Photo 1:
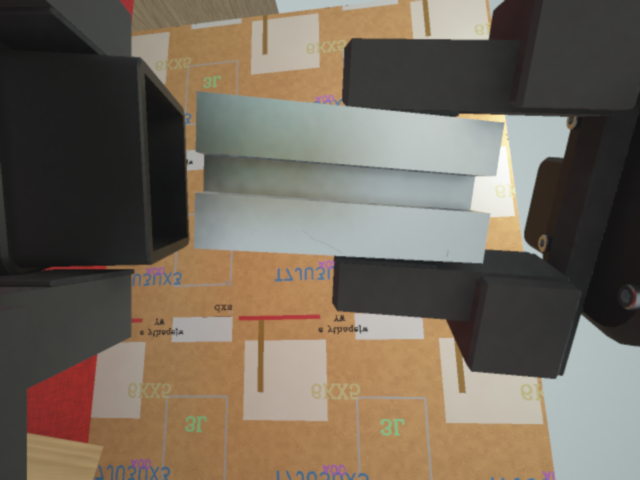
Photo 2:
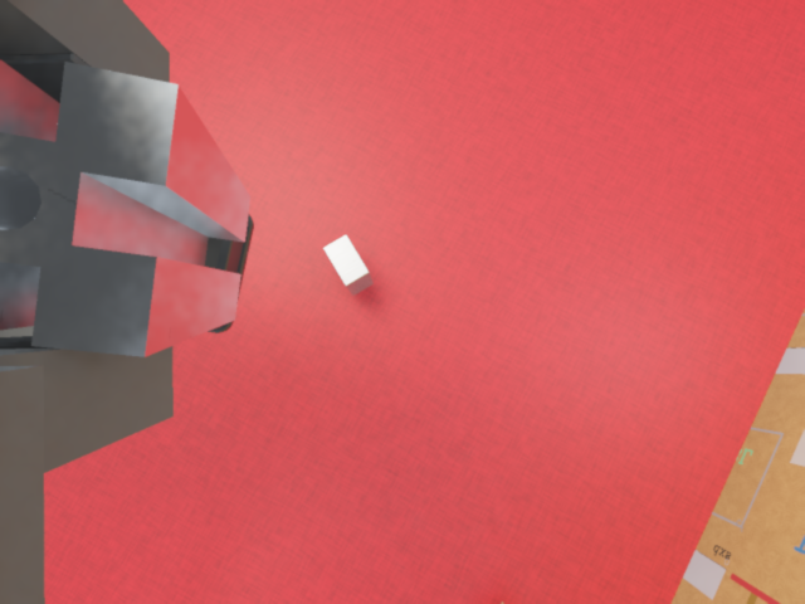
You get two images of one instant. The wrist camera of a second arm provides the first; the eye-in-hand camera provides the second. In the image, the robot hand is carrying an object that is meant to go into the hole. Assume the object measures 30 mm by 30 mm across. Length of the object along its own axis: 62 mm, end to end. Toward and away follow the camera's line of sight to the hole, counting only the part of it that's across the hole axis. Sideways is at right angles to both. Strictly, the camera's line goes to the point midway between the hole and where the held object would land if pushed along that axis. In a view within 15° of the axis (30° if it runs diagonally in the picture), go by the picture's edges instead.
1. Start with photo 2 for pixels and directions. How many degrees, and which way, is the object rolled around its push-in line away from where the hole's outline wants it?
4° counterclockwise.

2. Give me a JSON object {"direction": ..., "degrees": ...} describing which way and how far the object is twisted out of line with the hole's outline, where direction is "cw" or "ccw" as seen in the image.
{"direction": "ccw", "degrees": 4}

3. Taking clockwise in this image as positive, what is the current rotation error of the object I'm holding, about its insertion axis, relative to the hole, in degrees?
-4°

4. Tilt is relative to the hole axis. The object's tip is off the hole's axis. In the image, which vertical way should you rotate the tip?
Down

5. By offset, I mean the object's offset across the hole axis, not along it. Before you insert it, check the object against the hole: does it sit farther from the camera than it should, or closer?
Closer

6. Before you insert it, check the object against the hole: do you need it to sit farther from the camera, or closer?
Farther

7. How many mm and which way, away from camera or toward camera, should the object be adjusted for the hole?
6.3 mm away from the camera.

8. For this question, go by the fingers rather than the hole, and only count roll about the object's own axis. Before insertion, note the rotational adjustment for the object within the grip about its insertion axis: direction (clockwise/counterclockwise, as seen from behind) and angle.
Counterclockwise, 8°

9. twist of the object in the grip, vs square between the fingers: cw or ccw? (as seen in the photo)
cw
